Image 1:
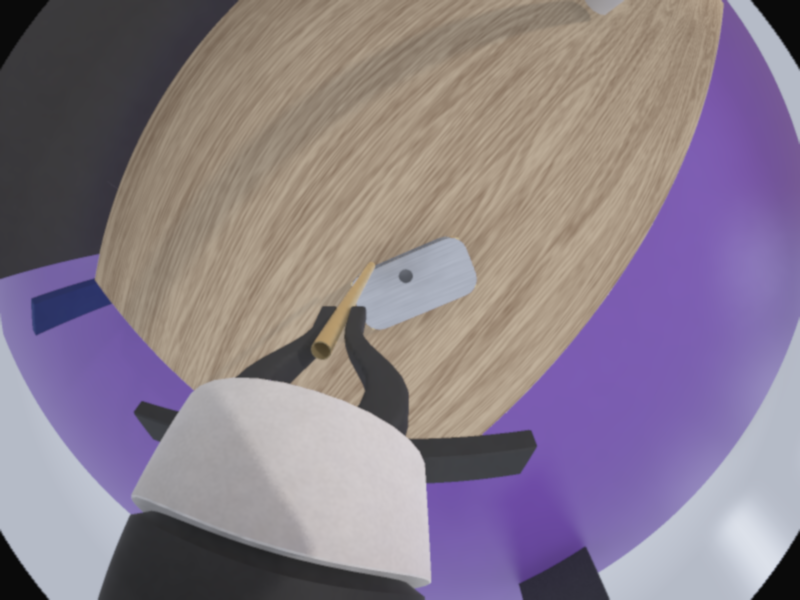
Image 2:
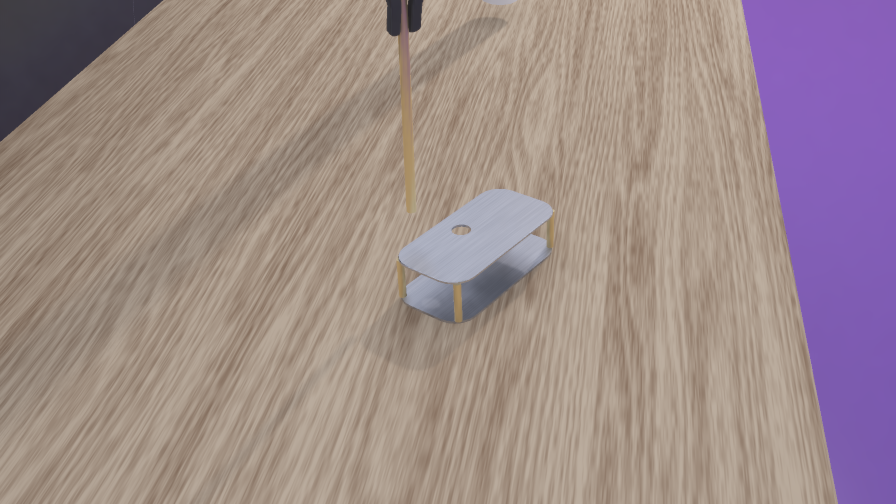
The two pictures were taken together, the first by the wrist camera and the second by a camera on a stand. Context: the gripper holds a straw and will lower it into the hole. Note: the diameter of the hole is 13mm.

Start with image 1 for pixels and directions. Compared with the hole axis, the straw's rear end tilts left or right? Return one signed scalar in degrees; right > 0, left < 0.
+1
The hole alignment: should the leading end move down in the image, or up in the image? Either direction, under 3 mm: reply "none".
down
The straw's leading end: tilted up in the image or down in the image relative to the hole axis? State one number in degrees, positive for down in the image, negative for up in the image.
-1
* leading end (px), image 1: (371, 265)
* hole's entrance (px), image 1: (405, 276)
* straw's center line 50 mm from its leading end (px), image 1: (364, 277)
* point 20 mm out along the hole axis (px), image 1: (406, 280)
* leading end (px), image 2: (411, 210)
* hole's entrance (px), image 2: (461, 229)
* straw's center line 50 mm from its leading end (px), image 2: (408, 141)
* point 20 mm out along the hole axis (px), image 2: (460, 203)
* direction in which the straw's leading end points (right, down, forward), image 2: [0.02, 0.82, 0.58]
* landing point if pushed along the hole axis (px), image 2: (413, 234)
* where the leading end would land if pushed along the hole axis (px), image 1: (373, 263)
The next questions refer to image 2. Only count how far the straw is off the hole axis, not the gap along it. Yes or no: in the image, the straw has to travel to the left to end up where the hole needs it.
No
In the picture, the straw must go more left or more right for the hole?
More right
